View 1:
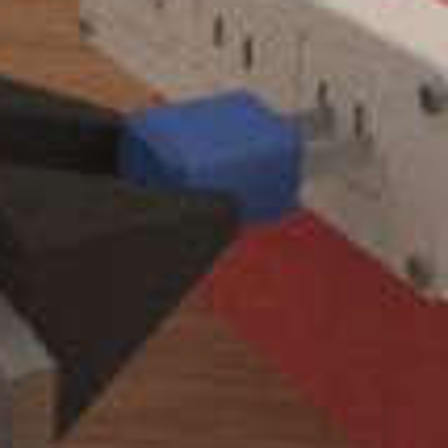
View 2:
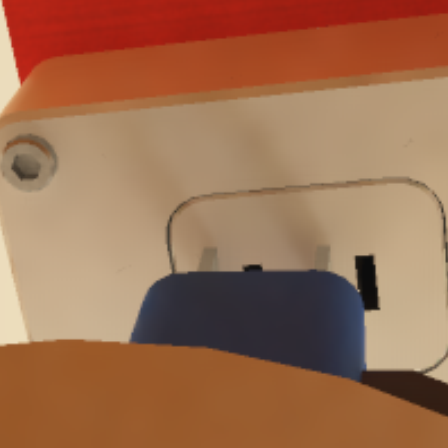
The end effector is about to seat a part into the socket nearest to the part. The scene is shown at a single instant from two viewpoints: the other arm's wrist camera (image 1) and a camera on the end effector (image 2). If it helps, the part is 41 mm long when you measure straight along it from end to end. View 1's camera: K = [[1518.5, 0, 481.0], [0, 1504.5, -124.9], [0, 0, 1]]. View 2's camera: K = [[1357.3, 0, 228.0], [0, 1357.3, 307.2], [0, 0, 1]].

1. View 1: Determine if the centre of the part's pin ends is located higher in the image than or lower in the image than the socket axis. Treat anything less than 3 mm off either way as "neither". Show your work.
Tip at [351, 133], socket at [340, 111]
Gap along the axis ≈ 0.2 mm
Pushed straight in, it lands at [352, 133]
Its miss has a component of 24.3 px down in the image
Scale that way ≈ 5.5 px/mm
Offset = 24.3 / 5.5 = 4.4 mm
Answer: Lower

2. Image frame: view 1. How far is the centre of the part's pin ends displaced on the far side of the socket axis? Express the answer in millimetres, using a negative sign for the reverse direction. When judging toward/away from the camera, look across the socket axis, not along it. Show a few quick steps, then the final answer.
View 1: tip at [351, 133], socket at [340, 111]
View 2: tip at [268, 270], socket at [311, 287]
Let g be the gap along the axis, d the offset away from view 1's camera, and s the offset downward in view 1
s ≈ 4.4 mm
In view 1 it looks -1.3 mm out along the axis: 0.86 g + 0.5 d = -1.3
In view 2 it looks -1.4 mm out along the axis: 0.46 g - 0.56 d - 0.69 s = -1.4
Solving: g = 0.1 mm, d = -2.8 mm
Answer: -2.8

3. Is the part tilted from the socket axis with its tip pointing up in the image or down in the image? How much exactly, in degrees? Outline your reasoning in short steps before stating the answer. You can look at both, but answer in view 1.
Tip at [351, 133]
30 mm back along its center line: [201, 165]
If it were straight, that would be at [201, 165]
The difference has a component of 0.1 px up in the image
At about 5.93 px/mm, that's 0.1 / 5.93 = 0.0 mm
Its back end leans asin(0.0 / 30) = 0° that way
Answer: 0 deg

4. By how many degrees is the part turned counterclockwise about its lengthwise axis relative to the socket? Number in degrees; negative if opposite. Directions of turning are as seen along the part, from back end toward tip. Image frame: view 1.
-4

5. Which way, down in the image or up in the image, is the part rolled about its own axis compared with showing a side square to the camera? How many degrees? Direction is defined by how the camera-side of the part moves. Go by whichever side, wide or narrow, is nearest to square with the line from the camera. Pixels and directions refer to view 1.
Down, 31 deg

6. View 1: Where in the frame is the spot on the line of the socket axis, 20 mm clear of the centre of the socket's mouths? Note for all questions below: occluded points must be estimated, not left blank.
[242, 130]

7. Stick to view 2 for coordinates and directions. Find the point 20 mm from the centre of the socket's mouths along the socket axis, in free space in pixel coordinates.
[300, 378]

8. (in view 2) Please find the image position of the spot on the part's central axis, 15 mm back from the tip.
[257, 335]

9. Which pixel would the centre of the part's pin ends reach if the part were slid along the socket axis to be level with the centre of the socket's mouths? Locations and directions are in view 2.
[268, 269]

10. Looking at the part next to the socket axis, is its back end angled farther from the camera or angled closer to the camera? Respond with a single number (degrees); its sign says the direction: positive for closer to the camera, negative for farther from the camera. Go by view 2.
0

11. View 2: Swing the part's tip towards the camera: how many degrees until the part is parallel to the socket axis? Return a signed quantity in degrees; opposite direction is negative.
0

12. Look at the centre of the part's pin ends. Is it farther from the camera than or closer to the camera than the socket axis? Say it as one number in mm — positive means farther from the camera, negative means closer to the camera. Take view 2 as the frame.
-1.5

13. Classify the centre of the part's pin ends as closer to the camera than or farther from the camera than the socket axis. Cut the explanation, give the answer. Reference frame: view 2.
Closer
